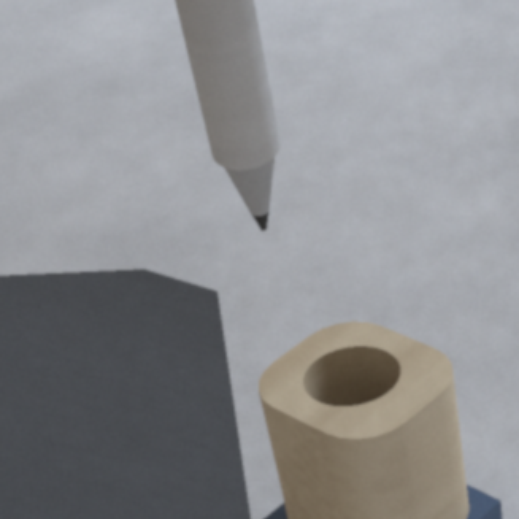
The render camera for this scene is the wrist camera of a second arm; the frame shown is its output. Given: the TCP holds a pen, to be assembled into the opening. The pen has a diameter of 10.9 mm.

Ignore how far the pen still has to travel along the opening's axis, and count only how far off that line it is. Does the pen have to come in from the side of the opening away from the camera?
No
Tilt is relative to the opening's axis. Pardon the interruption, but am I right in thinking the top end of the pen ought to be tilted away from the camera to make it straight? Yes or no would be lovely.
Yes
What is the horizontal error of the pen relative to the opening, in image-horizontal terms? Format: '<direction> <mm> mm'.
left 10 mm
